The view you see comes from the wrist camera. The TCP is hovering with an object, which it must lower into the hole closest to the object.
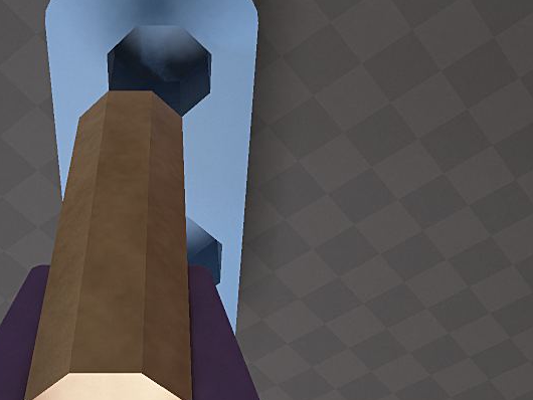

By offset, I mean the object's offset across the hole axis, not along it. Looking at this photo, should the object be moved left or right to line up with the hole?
It should be moved right.
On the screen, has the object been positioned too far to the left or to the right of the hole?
It has been positioned too far to the left.
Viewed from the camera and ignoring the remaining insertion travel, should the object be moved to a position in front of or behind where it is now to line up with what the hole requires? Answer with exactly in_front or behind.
in_front
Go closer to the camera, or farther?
Closer.
